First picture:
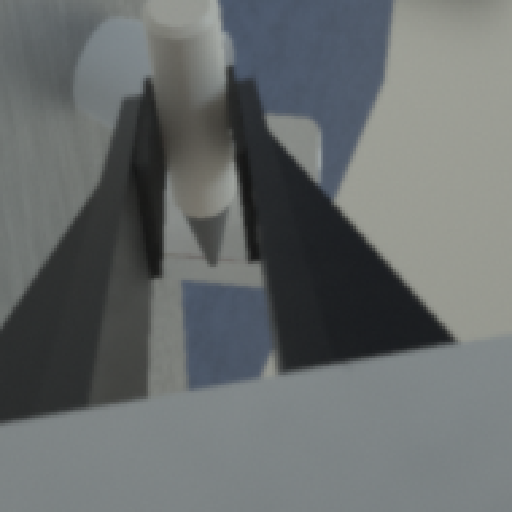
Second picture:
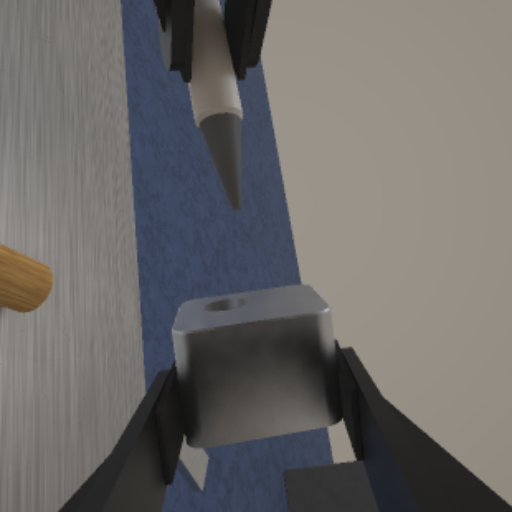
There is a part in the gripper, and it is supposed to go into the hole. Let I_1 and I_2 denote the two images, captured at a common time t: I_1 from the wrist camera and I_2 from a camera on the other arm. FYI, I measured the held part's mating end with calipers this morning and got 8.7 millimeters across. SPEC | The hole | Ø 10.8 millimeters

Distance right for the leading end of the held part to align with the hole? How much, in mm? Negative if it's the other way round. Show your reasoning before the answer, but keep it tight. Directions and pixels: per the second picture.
Tip at x=236, y=209, hole at x=225, y=304
Gap along the axis ≈ 23.6 mm
Pushed straight in, it lands at x=251, y=329
Its miss has a component of 22.8 px right
Scale that way ≈ 4.61 px/mm
Offset = 22.8 / 4.61 = 4.9 mm
Answer: -4.9
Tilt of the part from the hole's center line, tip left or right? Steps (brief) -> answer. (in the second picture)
Tip at x=236, y=209
30 mm back along its center line: x=210, y=75
If it were straight, that would be at x=217, y=52
The difference has a component of 8.9 px left
At about 5.01 px/mm, that's 8.9 / 5.01 = 1.8 mm
Its back end leans asin(1.8 / 30) = 3° that way, so its tip points right
Answer: right
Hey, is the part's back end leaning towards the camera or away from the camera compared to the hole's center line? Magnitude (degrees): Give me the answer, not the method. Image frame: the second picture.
20 degrees away
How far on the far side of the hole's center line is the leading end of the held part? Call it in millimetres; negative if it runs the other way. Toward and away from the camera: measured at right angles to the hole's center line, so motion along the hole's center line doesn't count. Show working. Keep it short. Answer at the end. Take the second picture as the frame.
The second picture: tip at x=236, y=209, hole at x=225, y=304
The first picture: tip at x=213, y=261, hole at x=210, y=161
Let g be the gap along the axis, d the offset away from the second picture's camera, and s the offset to the right in the second picture
s ≈ 4.9 mm
In the second picture it looks 17.6 mm out along the axis: 0.97 g + 0.24 d - 0.01 s = 17.6
In the first picture it looks -15.2 mm out along the axis: 0.3 g + 0.9 d - 0.32 s = -15.2
Solving: g = 23.9 mm, d = -23.1 mm
Answer: -23.1
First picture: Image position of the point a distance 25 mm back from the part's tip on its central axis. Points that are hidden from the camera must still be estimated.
x=200, y=165
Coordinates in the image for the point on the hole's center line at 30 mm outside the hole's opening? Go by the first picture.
x=199, y=109
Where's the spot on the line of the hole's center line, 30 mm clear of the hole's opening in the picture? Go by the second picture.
x=209, y=181
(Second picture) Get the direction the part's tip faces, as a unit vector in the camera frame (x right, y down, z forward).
[0.21, 0.94, -0.29]
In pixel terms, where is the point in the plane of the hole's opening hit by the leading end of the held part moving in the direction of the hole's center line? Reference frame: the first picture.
x=220, y=287
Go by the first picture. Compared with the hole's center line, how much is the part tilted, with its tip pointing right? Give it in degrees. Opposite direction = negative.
2
